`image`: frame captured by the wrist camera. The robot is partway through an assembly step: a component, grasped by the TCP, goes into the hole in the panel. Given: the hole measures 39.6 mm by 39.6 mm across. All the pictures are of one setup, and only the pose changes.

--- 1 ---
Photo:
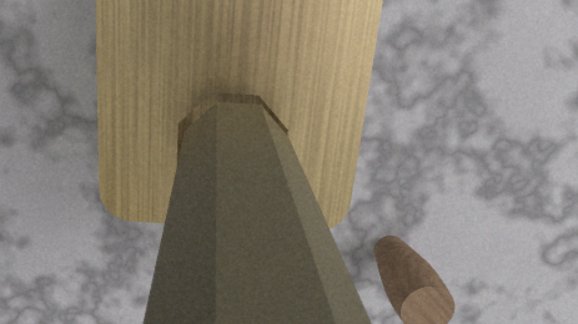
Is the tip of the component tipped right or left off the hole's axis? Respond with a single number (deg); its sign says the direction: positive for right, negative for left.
0.0
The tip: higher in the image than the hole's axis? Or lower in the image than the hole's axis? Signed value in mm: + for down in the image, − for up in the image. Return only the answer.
-2

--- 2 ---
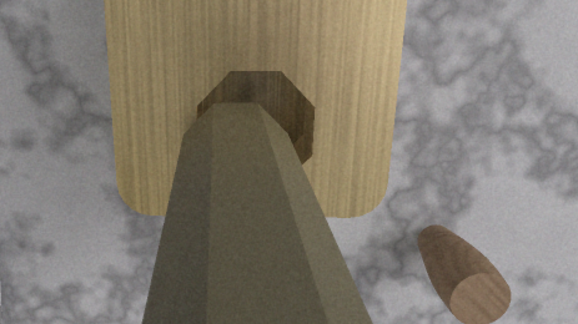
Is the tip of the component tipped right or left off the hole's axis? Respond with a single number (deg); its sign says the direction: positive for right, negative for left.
-2.7
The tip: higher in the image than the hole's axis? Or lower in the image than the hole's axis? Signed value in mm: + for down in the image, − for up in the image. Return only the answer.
7

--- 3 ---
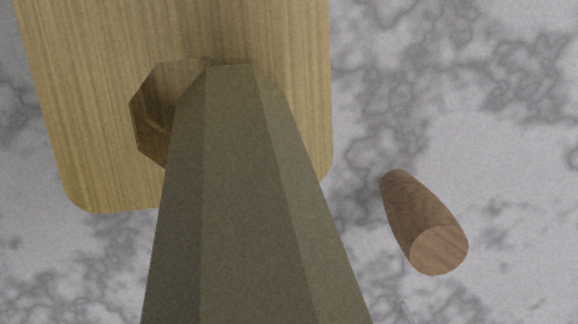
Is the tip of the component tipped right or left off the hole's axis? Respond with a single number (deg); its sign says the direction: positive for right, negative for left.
0.1
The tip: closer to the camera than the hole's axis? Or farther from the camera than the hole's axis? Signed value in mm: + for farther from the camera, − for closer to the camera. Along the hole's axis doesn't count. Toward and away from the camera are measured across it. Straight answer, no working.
-1

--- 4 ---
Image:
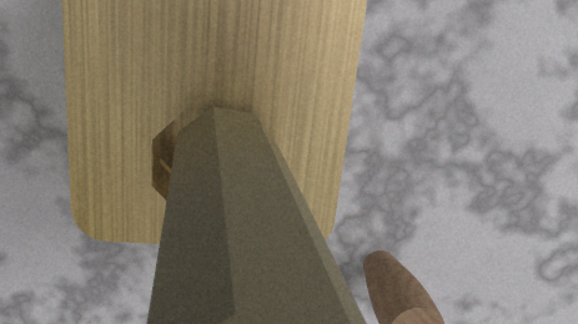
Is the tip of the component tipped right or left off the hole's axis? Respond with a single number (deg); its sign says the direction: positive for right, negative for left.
-1.5
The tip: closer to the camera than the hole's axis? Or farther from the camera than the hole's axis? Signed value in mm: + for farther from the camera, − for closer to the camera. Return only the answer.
-3
